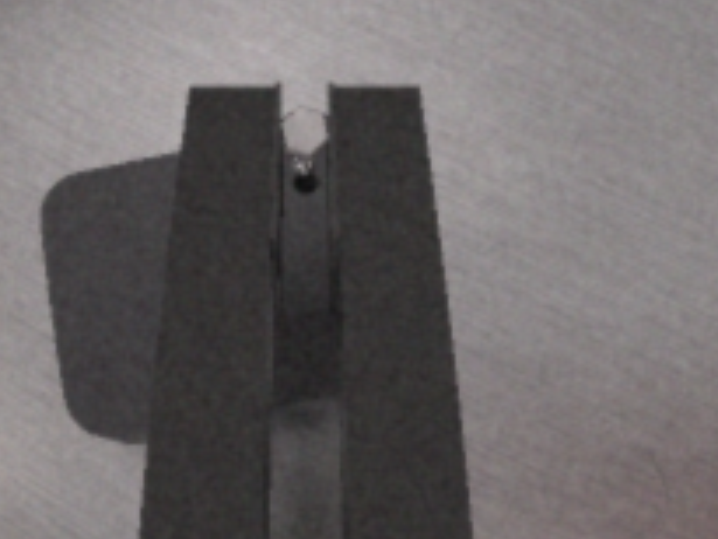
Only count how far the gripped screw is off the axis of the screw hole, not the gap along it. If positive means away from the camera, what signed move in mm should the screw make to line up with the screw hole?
+3.6 mm
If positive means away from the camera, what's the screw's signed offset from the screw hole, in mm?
-3.6 mm
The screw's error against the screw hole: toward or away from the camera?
Toward
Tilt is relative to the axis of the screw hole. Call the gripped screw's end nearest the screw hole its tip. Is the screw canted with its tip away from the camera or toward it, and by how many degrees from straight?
Tip away from the camera, 13°
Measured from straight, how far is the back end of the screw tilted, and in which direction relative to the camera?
13°, toward the camera
